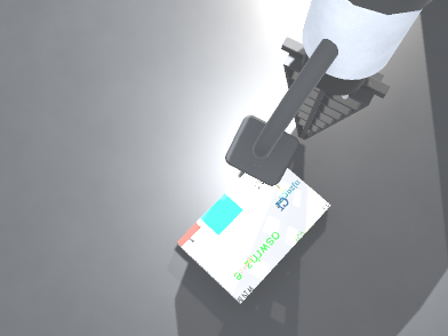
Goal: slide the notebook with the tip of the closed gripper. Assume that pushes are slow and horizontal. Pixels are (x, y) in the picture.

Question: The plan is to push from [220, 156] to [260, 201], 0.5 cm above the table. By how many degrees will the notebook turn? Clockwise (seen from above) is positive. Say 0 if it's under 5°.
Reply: 16
